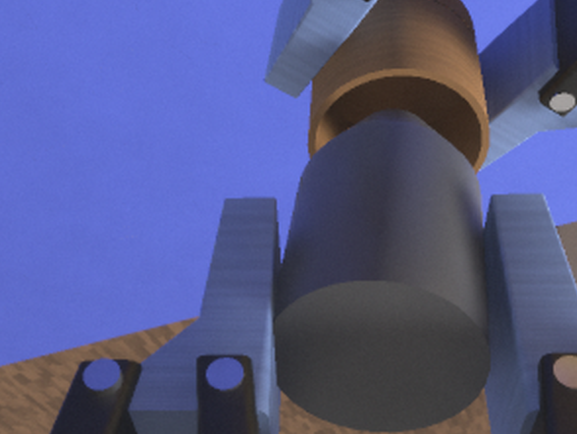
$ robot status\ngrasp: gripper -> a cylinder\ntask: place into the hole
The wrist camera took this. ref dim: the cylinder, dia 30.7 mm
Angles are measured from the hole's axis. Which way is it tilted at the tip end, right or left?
right

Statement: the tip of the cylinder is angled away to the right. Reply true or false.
true

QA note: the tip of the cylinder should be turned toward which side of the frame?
Left

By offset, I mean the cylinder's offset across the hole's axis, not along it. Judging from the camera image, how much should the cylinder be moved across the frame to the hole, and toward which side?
1.0 mm toward the right

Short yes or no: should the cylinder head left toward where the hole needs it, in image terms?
No

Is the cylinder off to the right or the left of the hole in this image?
The left

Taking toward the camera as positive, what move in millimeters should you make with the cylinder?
-3.5 mm

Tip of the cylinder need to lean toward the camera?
Yes

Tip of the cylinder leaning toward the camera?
No
